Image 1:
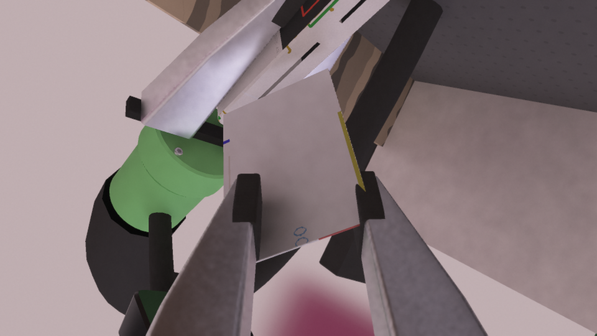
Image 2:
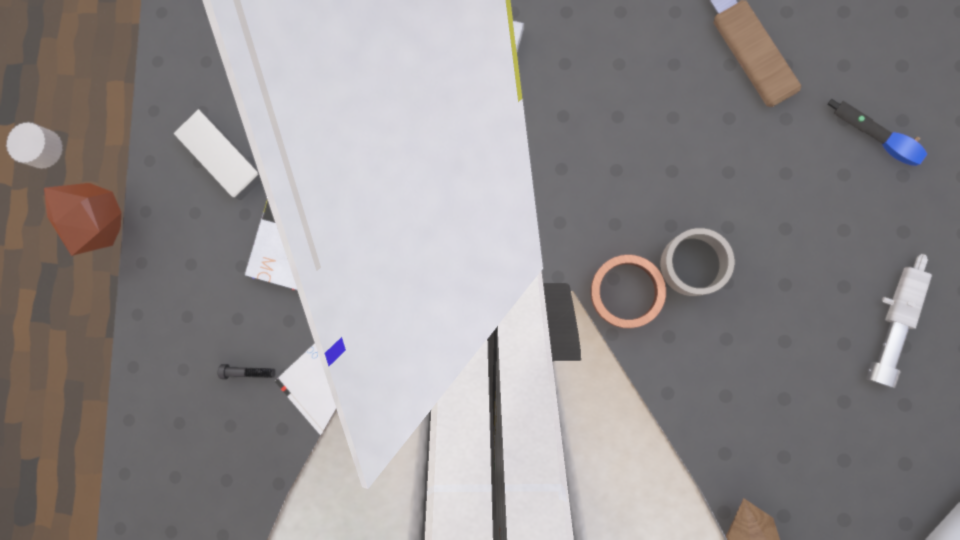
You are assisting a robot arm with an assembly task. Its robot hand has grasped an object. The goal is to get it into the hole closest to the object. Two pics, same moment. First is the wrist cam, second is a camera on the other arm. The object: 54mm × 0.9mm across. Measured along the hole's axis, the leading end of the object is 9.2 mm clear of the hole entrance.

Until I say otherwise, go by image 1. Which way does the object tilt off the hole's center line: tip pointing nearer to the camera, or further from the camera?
Further
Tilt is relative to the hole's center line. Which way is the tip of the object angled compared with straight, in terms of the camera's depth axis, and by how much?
Away from the camera, 14°
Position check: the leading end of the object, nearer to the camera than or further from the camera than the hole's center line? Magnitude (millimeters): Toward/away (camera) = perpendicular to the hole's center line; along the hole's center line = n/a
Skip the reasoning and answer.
2.1 mm nearer
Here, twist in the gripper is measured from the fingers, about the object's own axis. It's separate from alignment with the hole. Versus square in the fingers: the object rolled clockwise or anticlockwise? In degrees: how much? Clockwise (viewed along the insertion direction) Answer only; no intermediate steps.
23° anticlockwise
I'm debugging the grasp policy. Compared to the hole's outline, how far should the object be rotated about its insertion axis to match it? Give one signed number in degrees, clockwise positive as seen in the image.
-28°
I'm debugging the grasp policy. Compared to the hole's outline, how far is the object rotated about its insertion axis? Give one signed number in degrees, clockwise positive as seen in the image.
28°
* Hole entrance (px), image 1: (280, 79)
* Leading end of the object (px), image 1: (274, 92)
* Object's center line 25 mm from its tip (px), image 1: (279, 127)
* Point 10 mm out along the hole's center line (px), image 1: (282, 95)
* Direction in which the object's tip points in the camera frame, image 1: [-0.12, -0.71, 0.69]
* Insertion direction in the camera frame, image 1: [-0.13, -0.85, 0.50]
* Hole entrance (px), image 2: (494, 393)
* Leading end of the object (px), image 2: (469, 358)
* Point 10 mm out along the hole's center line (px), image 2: (496, 350)
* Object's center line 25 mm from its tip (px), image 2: (440, 210)
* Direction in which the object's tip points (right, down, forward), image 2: [0.15, 0.86, 0.50]
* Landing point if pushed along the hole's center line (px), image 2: (469, 398)
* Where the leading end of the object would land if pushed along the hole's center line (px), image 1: (272, 77)
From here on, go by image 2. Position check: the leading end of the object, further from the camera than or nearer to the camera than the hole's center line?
Nearer
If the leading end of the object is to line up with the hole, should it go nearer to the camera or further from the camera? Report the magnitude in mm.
1.0 mm further
